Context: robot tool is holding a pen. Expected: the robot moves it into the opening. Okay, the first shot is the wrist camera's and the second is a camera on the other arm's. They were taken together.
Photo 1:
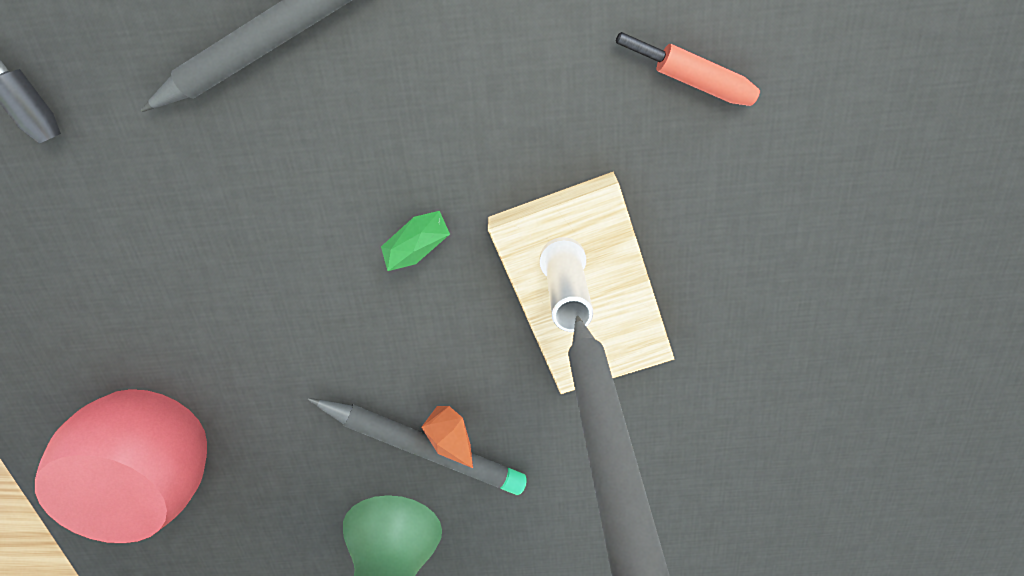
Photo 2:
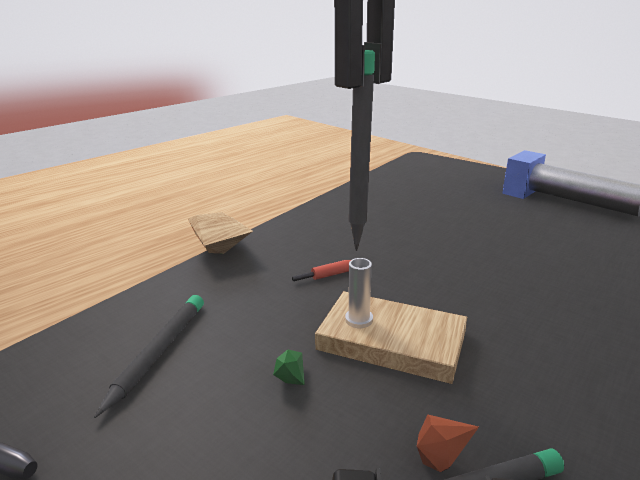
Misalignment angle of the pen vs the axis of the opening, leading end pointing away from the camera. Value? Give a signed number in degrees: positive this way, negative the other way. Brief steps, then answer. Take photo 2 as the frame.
If it were straight, the pen would be seen about 62° from end-on
It's seen about 63° from end-on
Its back end leans 63 - 62 = 1° away from the camera, so its leading end points toward the camera
=> -1
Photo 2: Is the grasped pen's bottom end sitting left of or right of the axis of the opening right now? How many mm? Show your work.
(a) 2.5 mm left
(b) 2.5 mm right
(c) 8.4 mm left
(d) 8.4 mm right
Leading end at [356, 250], opening at [360, 263]
Gap along the axis ≈ 7.2 mm
Pushed straight in, it lands at [356, 260]
Its miss has a component of 4.1 px left
Scale that way ≈ 1.63 px/mm
Offset = 4.1 / 1.63 = 2.5 mm
=> a
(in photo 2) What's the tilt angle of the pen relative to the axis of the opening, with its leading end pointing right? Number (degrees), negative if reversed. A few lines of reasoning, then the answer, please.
Leading end at [356, 250]
50 mm back along its center line: [359, 172]
If it were straight, that would be at [357, 172]
The difference has a component of 1.8 px right
At about 1.77 px/mm, that's 1.8 / 1.77 = 1.0 mm
Its back end leans asin(1.0 / 50) = 1° that way, so its leading end points left
=> -1
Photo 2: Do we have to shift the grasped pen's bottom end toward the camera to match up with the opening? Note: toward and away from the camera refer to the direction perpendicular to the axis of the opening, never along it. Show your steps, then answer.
Photo 2: leading end at [356, 250], opening at [360, 263]
Photo 1: leading end at [577, 317], opening at [572, 315]
Let g be the gap along the axis, d the offset away from photo 2's camera, and s the offset to the right in photo 2
s ≈ -2.5 mm
In photo 2 it looks 7.7 mm out along the axis: 0.87 g + 0.49 d = 7.7
In photo 1 it looks 1.4 mm across the axis (right is positive): 0.89 d + 0.46 s = 1.4
Solving: g = 7.2 mm, d = 2.9 mm
=> Yes
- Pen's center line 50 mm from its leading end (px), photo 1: [603, 422]
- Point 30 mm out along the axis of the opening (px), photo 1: [582, 369]
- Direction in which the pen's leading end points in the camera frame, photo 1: [-0.04, -0.50, 0.87]
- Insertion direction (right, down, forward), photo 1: [-0.01, -0.49, 0.87]
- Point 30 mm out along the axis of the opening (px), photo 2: [361, 218]
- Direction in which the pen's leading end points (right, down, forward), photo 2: [0.00, 0.90, 0.43]
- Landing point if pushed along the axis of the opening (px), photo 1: [575, 305]
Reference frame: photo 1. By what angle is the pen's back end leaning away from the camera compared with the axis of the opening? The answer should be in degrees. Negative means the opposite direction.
0
